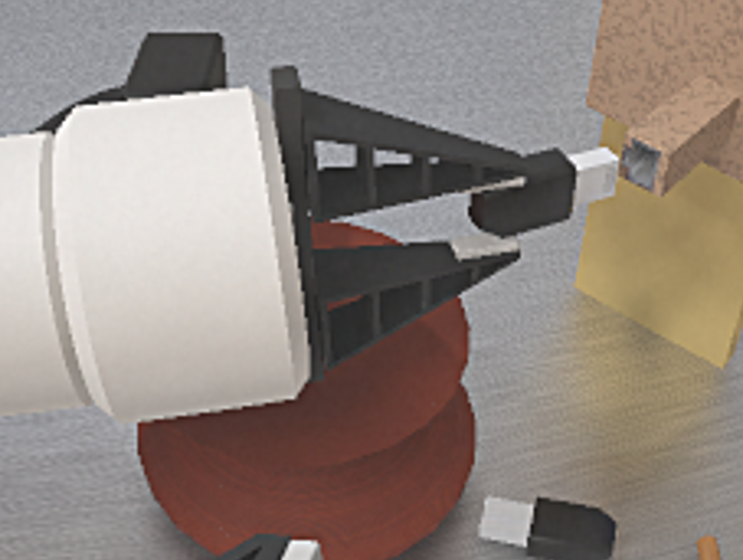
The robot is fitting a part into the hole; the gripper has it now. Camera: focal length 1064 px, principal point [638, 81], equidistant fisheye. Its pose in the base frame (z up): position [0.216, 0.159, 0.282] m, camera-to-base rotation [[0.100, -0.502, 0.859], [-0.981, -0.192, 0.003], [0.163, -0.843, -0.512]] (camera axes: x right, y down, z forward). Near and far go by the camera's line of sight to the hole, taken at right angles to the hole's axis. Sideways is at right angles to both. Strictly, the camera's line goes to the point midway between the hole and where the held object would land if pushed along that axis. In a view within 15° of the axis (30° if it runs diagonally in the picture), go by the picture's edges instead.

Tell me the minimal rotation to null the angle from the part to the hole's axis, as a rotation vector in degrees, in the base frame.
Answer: [0, -1, 23]
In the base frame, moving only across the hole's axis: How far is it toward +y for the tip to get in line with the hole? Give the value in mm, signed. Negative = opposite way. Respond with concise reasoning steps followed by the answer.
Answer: Move toward the bottom of the picture ≈ 4.3 mm, along [-0.37, -0.77, -0.52]
Move further from the camera ≈ -2.1 mm, along [0.23, 0.47, -0.85]
y: 4.3 × -0.77 + -2.1 × 0.47 = -4.3 mm
So: -4.3
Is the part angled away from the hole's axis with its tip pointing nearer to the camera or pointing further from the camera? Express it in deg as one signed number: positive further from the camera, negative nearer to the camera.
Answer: -11
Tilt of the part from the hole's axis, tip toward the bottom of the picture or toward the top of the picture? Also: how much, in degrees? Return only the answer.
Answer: 20° down
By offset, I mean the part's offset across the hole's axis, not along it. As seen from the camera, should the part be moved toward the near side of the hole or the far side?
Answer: near
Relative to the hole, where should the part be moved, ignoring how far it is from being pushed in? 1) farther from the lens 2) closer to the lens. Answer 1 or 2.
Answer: 2
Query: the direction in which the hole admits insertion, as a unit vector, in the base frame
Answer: [0.90, -0.44, 0.00]
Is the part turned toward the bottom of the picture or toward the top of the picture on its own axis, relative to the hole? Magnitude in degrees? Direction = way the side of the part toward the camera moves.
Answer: 3° up
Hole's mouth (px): [642, 165]
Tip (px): [610, 171]
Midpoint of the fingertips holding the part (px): [519, 207]
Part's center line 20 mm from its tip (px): [546, 188]
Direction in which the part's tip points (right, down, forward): [0.80, -0.18, 0.57]
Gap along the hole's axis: 9.1 mm
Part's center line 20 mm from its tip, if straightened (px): [567, 204]
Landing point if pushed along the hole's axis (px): [628, 156]
